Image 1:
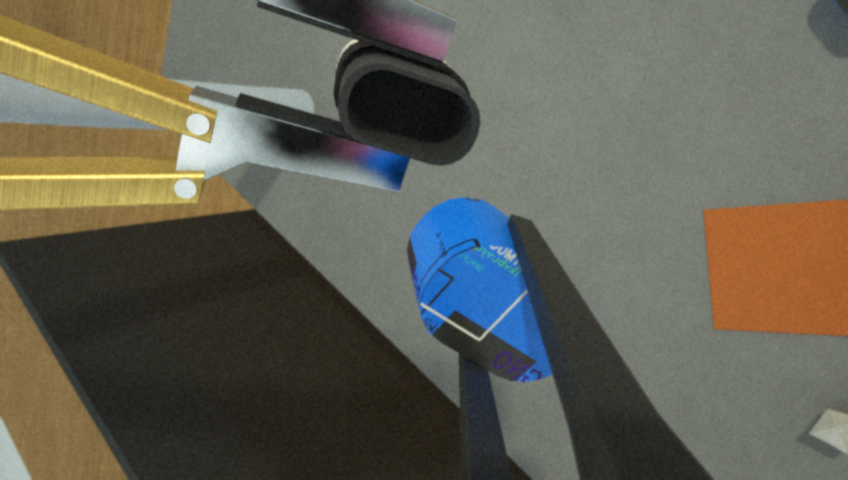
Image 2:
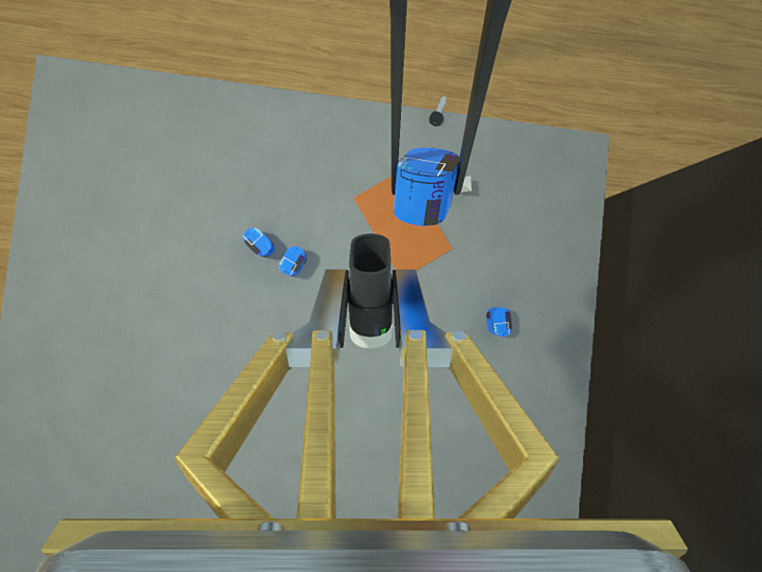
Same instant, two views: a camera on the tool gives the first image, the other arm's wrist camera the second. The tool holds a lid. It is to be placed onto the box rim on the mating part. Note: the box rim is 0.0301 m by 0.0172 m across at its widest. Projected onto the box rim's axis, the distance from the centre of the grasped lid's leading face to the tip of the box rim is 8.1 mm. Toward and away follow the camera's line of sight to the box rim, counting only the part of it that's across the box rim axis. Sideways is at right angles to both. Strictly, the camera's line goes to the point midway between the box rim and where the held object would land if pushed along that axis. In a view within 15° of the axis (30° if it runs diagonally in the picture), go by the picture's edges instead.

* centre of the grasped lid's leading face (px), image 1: (482, 261)
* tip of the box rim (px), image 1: (410, 116)
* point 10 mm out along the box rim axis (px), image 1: (415, 127)
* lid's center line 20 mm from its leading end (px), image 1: (506, 313)
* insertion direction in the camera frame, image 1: [-0.11, -0.41, 0.91]
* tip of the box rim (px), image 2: (370, 252)
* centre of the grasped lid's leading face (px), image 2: (423, 207)
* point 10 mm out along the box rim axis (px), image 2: (370, 232)
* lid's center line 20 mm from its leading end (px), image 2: (429, 164)
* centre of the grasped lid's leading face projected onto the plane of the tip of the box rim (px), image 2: (421, 223)
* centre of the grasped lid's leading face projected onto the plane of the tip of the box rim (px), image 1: (475, 246)
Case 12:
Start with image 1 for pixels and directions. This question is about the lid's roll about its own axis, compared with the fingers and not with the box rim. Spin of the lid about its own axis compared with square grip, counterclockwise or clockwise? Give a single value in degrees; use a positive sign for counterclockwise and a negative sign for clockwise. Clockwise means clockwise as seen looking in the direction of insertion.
-20
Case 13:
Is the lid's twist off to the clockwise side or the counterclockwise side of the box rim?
clockwise
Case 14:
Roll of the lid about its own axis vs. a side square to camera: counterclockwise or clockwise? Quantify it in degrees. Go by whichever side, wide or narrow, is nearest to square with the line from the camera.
counterclockwise, 26°
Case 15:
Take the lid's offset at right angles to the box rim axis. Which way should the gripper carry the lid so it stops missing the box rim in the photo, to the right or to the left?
It should carry it to the left.
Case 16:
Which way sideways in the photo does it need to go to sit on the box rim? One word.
left
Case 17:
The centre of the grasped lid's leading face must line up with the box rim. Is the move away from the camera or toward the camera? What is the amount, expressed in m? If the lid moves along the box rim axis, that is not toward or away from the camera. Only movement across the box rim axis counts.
toward, 0.0341 m
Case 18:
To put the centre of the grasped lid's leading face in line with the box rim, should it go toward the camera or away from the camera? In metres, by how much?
toward, 0.0341 m
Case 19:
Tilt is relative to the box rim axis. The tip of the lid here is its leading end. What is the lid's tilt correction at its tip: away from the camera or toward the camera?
The tip needs 4° away from the camera.
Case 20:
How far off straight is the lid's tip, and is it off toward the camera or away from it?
4°, toward the camera
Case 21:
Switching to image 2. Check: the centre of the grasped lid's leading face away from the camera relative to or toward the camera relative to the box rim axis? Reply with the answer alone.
away
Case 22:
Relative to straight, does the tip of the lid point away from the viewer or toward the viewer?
toward
